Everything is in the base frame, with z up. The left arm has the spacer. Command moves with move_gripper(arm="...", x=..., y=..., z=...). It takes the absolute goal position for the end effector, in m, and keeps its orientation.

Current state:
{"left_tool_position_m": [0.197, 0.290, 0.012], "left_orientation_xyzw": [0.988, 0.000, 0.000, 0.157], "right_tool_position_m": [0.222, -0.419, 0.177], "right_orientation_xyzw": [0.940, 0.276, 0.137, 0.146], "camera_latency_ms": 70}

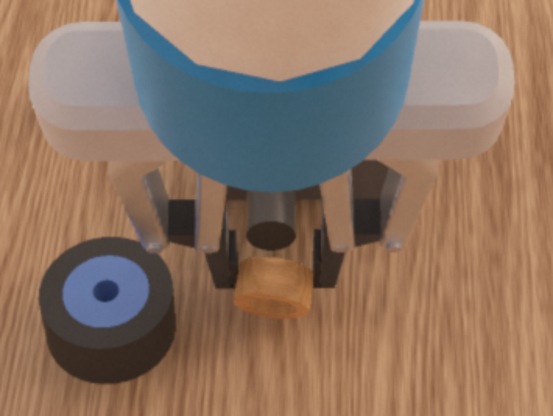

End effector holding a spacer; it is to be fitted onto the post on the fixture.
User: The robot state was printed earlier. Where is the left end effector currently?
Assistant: [0.197, 0.290, 0.012]
